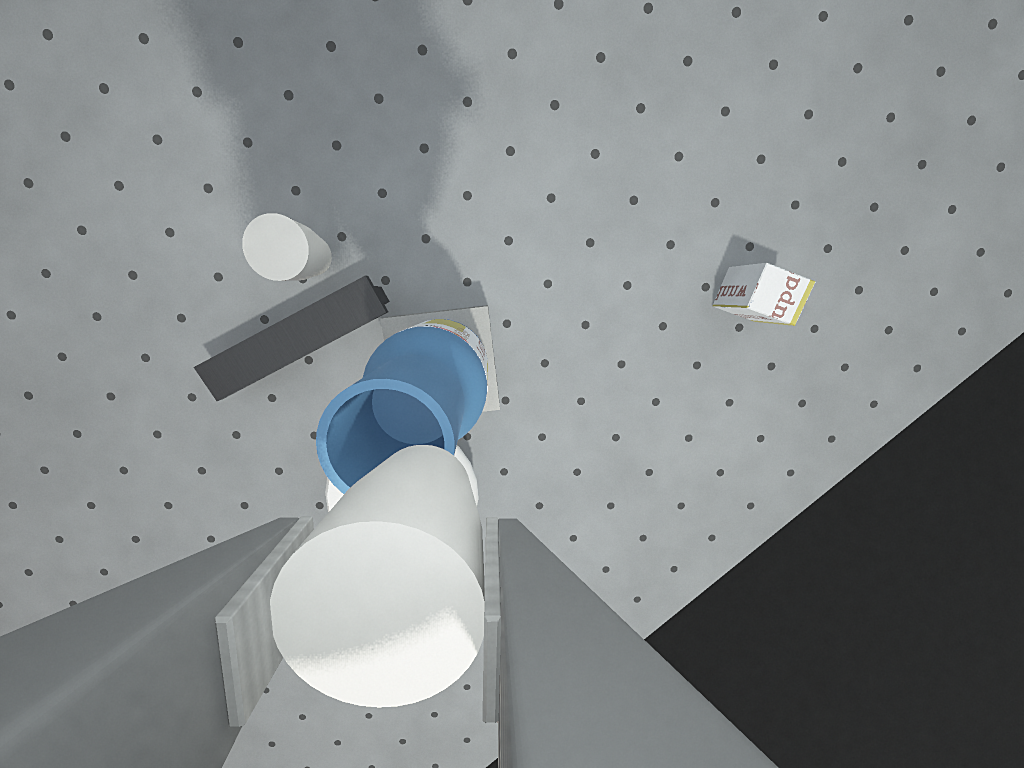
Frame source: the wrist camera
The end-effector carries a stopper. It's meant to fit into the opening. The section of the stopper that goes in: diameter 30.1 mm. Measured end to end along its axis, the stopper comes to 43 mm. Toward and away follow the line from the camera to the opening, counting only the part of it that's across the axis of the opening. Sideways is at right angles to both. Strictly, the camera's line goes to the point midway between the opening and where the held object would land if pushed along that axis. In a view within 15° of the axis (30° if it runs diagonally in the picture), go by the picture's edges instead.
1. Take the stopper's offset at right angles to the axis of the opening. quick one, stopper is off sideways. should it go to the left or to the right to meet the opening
to the left

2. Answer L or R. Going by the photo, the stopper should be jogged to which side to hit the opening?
L

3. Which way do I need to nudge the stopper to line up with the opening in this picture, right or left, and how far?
Left, 13.4 mm

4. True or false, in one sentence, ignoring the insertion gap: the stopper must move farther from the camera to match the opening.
False, it must not move farther from the camera.

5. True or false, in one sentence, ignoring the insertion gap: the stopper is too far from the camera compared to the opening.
True, it is too far from the camera.

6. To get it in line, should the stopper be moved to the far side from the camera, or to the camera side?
To the camera side, 2.8 mm.
